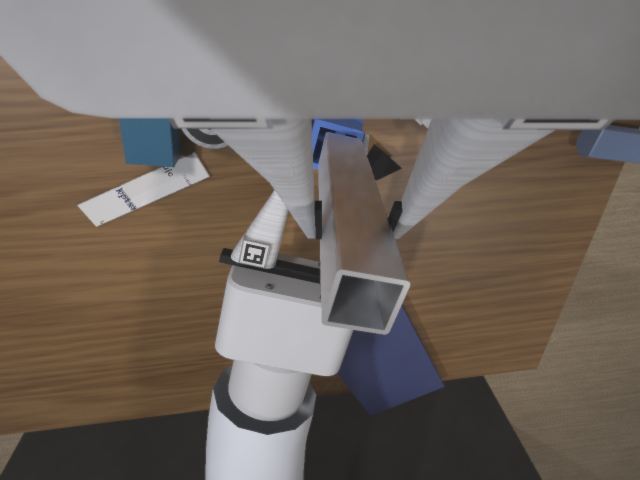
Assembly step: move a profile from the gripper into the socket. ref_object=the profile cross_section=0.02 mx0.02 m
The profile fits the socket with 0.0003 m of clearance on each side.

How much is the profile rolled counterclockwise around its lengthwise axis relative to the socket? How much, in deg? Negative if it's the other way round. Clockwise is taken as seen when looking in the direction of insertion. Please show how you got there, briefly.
Across its tip, its midline runs from (321, 149) to (357, 157)
Matched to the socket, that would run from (321, 148) to (357, 157)
So it's rolled about 2° counterclockwise
=> 2

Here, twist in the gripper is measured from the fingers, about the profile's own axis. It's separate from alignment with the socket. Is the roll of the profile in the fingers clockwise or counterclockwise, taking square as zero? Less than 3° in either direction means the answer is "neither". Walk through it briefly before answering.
Across its tip, its midline runs from (321, 149) to (357, 157)
Square in the fingers, that would run from (321, 153) to (358, 153)
So it's rolled about 13° clockwise
=> Clockwise

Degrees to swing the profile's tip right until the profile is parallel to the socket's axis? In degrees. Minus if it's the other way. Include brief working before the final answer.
Tip at (339, 153)
50 mm back along its center line: (346, 193)
If it were straight, that would be at (343, 193)
The difference has a component of 2.7 px right
At about 2.34 px/mm, that's 2.7 / 2.34 = 1.2 mm
Its tail end leans asin(1.2 / 50) = 1° that way, so its tip points left
=> 1

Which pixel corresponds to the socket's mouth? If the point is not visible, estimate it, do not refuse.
(333, 149)

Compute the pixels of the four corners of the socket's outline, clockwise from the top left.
(320, 126), (357, 136), (346, 171), (311, 162)

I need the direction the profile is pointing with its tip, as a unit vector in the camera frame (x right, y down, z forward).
[-0.01, -0.53, 0.85]

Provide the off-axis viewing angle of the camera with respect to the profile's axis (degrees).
20

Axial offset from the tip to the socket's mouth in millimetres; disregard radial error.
4.3 mm

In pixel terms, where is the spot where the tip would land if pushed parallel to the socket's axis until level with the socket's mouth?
(339, 150)
